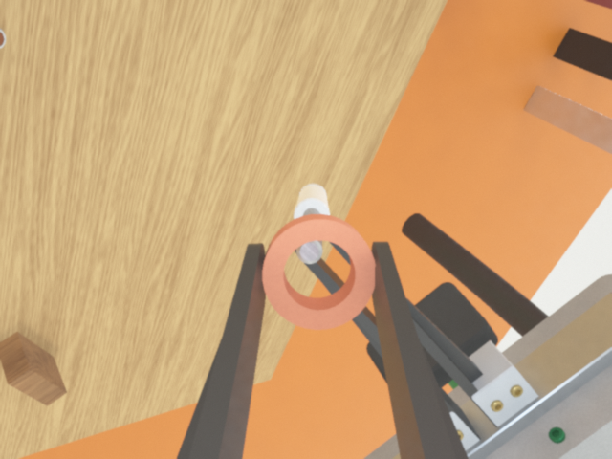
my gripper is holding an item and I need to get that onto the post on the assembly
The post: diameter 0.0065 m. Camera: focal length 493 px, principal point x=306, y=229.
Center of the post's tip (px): x=309, y=251
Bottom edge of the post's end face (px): x=309, y=261
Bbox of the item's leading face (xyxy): [264, 214, 369, 315]
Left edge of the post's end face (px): x=299, y=251
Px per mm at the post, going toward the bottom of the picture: 4.0
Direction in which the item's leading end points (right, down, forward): [-0.03, -0.17, 0.99]

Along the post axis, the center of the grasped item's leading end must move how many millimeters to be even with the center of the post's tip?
Can't tell exactly when looking along the axis: about 11 to 24 mm. A side view would settle it.
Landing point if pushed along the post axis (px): x=317, y=252

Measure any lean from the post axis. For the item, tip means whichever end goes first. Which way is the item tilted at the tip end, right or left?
Left

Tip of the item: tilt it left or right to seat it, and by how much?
Right by 3.0°

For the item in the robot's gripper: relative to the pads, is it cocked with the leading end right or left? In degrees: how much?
3.0° left

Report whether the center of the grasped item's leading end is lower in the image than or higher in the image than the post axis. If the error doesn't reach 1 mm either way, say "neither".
neither
